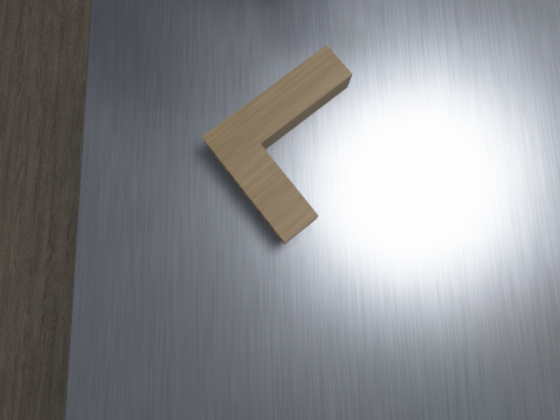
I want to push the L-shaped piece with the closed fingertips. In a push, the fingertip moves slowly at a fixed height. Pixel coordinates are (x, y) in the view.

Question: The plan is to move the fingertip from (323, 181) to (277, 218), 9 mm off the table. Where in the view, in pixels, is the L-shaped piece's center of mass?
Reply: (276, 140)

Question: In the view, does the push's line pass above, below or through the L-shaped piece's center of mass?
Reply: Below it

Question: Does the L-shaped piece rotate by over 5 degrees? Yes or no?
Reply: Yes
